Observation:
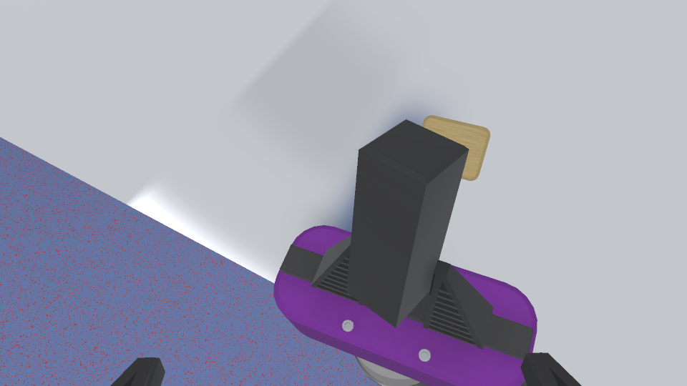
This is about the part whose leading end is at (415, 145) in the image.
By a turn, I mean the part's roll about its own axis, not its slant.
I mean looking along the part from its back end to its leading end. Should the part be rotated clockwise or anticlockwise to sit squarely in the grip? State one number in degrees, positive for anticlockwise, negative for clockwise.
-19
